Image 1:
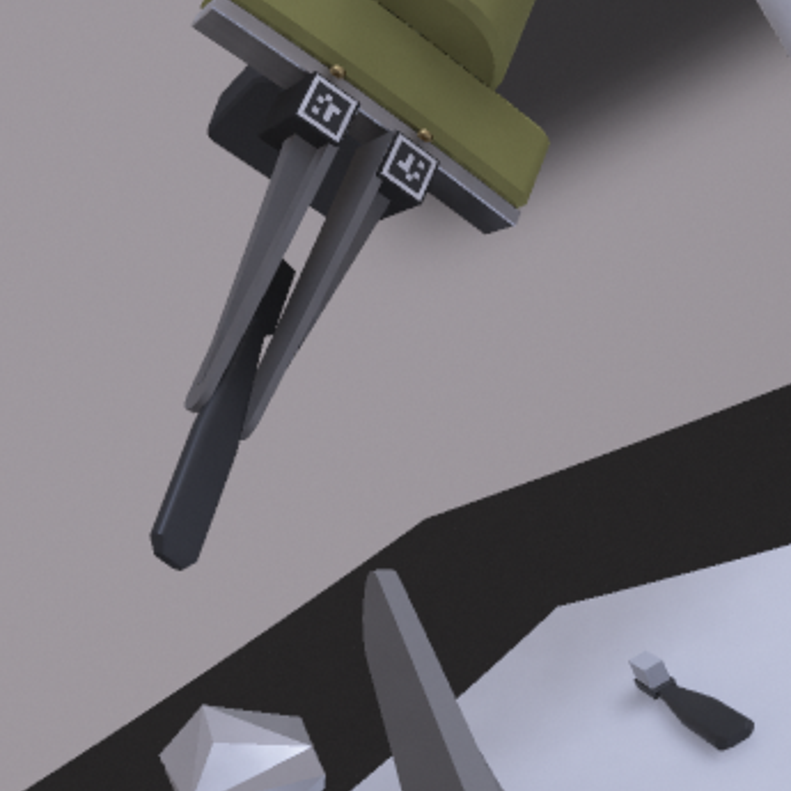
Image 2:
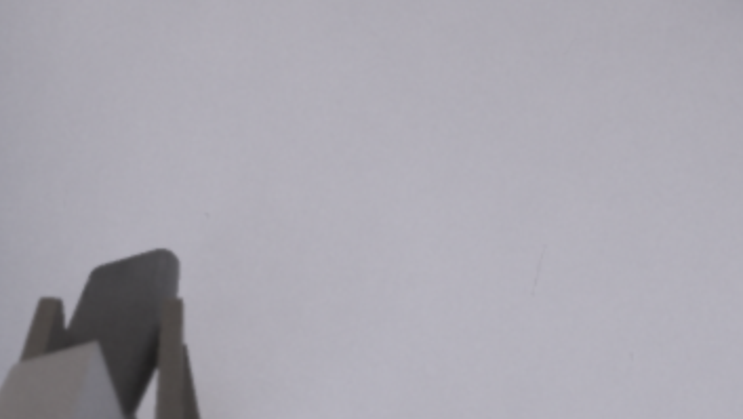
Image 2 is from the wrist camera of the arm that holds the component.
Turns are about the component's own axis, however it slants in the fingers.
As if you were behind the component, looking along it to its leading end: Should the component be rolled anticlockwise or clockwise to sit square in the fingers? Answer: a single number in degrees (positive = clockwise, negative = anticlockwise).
+16.7
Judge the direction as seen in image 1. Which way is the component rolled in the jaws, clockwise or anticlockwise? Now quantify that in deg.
16.7 degrees clockwise
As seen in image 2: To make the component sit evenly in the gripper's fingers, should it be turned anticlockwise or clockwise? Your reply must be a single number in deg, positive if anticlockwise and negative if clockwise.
-16.7
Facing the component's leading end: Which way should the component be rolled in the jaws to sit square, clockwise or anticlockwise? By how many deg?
16.7 degrees anticlockwise
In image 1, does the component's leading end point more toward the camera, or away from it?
toward
